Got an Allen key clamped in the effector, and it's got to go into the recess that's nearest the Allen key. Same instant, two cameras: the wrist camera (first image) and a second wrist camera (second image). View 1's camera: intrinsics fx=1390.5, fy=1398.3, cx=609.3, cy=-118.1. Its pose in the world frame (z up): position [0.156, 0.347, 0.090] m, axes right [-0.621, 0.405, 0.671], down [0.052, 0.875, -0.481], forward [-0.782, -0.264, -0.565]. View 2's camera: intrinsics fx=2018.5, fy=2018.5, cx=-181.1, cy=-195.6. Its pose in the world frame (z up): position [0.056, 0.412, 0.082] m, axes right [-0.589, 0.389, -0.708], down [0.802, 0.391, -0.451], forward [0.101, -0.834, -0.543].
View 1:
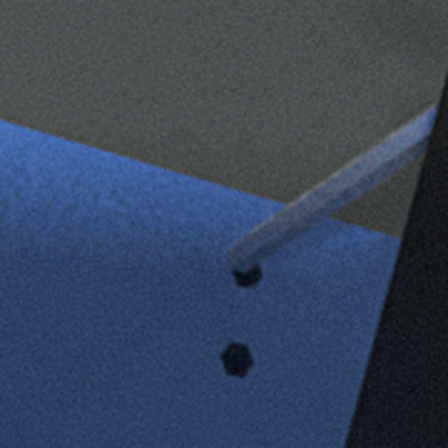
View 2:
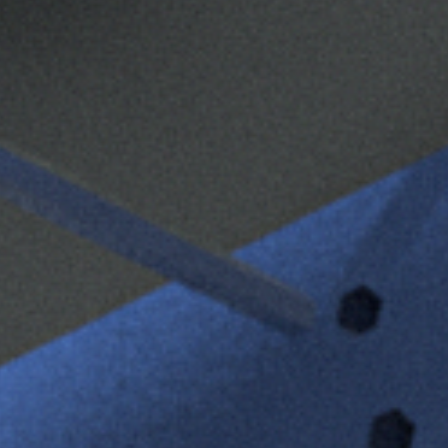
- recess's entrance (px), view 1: [247, 272]
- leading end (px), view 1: [238, 258]
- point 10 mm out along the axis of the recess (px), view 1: [303, 237]
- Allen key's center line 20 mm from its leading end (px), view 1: [352, 180]
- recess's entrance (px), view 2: [358, 311]
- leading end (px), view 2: [300, 316]
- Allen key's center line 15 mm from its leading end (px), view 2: [149, 241]
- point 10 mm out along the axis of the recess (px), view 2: [267, 260]
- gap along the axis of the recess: 2.9 mm
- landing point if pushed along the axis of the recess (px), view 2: [325, 329]
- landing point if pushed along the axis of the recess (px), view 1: [222, 267]

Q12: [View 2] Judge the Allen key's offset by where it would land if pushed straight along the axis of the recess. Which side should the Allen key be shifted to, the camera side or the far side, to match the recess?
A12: The camera side, 1.6 mm.

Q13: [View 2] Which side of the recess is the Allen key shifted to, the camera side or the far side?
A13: The far side, 1.6 mm.

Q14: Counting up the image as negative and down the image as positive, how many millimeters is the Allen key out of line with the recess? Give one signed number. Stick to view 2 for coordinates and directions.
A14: +2.1 mm

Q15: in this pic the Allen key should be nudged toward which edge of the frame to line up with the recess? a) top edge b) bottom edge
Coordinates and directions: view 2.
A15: a

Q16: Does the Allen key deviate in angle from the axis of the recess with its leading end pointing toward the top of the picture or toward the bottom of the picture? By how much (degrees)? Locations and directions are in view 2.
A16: up, 1.4°

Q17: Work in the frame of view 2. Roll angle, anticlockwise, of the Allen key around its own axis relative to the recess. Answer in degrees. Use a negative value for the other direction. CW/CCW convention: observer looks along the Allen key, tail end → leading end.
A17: -3.5
